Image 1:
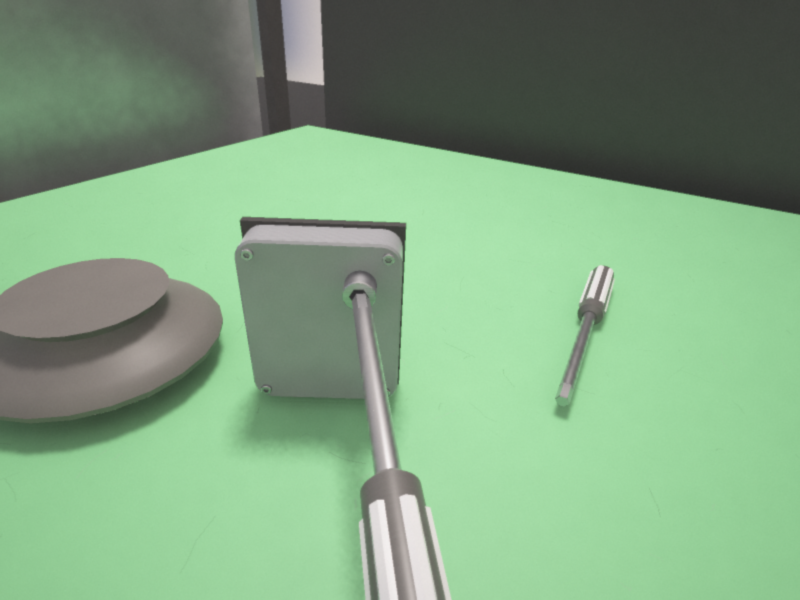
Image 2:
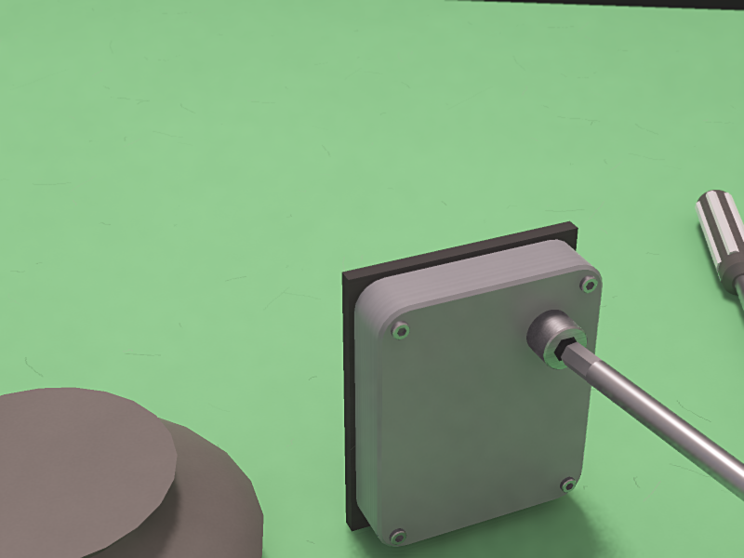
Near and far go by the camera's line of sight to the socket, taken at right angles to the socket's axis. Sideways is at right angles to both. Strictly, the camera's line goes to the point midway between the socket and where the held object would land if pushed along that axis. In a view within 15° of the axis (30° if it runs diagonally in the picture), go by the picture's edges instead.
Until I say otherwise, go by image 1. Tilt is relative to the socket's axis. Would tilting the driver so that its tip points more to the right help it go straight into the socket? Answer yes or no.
yes

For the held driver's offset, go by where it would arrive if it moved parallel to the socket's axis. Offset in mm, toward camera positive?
-1 mm

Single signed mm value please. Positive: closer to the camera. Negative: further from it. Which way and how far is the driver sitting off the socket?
-1

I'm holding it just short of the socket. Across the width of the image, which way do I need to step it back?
To the left.

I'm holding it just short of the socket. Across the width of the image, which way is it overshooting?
To the right.
